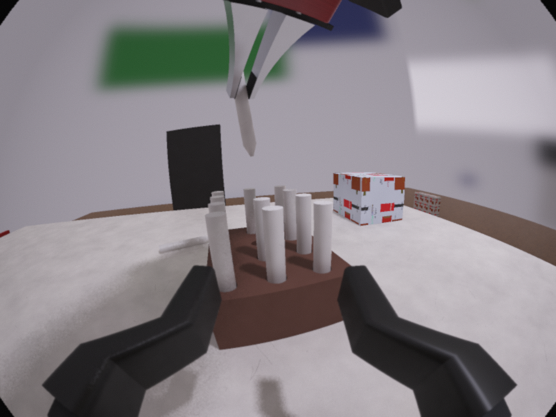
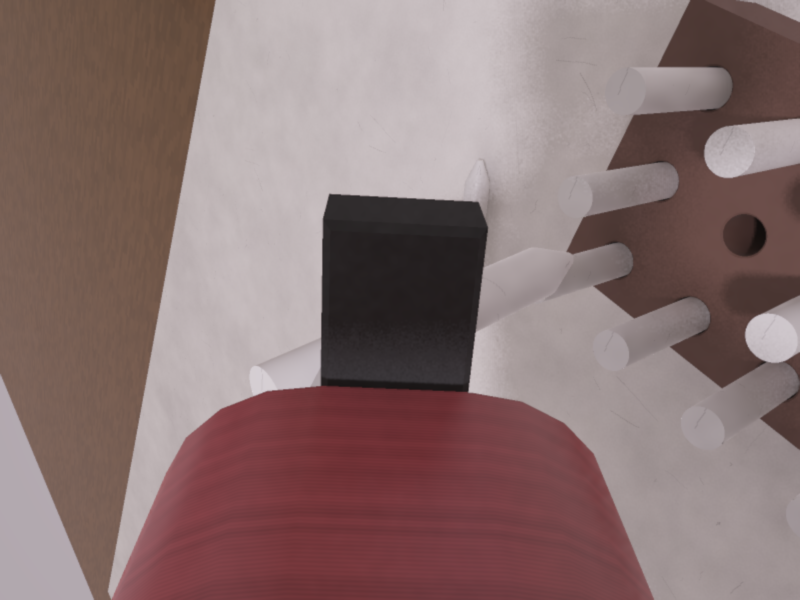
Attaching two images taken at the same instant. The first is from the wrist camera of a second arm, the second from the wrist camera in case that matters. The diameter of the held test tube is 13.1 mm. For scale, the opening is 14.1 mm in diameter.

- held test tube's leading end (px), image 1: (252, 156)
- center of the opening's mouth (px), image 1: (258, 242)
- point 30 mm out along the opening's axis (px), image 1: (255, 213)
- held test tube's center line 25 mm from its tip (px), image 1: (247, 131)
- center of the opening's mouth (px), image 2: (743, 235)
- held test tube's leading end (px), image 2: (568, 258)
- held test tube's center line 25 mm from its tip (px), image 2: (502, 288)
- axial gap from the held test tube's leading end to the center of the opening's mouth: 84.4 mm
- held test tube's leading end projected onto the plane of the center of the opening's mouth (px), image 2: (721, 216)
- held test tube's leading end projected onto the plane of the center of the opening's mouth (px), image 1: (257, 239)
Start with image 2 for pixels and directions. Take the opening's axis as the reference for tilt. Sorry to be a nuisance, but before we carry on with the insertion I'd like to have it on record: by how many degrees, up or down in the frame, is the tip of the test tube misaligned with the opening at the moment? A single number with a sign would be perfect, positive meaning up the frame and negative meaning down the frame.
+6.4°
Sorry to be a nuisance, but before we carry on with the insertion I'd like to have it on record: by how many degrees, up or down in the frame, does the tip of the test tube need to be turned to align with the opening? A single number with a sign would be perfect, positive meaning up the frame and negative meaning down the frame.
-6.4°
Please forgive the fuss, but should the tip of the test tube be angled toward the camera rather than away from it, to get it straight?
No
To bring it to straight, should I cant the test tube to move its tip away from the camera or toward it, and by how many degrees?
Tip away from the camera, 5.2°
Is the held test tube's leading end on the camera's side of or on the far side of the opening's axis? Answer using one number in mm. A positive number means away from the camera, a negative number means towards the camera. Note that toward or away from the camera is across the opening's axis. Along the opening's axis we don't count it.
5.0
